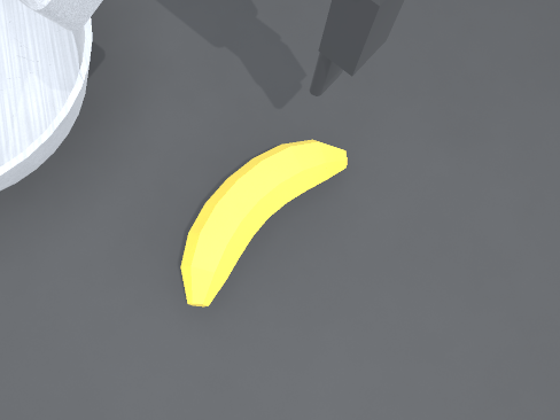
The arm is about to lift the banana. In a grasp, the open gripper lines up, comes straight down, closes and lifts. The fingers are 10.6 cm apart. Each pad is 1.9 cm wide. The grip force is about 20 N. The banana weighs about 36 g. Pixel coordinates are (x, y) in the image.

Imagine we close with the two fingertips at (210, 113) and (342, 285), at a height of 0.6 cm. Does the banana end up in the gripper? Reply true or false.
true
